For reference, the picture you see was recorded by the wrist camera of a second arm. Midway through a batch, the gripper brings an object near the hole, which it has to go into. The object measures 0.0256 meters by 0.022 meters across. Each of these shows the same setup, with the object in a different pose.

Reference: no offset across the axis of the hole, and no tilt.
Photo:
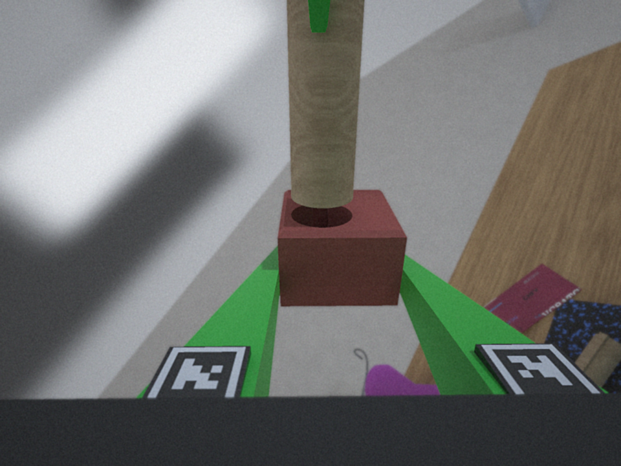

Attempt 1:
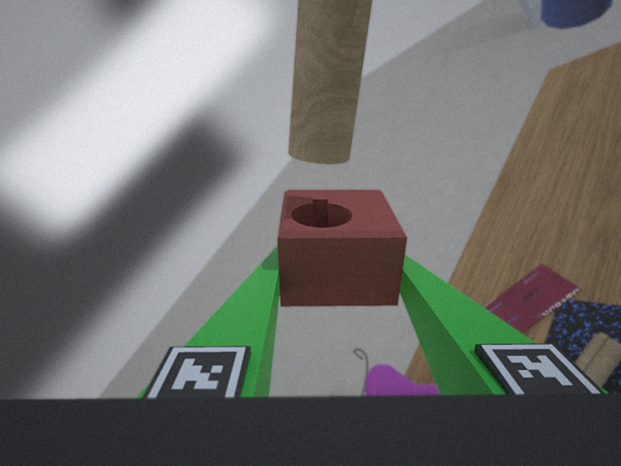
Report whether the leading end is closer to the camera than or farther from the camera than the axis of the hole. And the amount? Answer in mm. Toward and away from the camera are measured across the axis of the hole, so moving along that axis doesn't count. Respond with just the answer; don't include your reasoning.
farther, 6.5 mm

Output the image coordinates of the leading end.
(318, 155)

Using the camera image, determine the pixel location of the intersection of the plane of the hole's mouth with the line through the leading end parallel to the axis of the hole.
(318, 207)
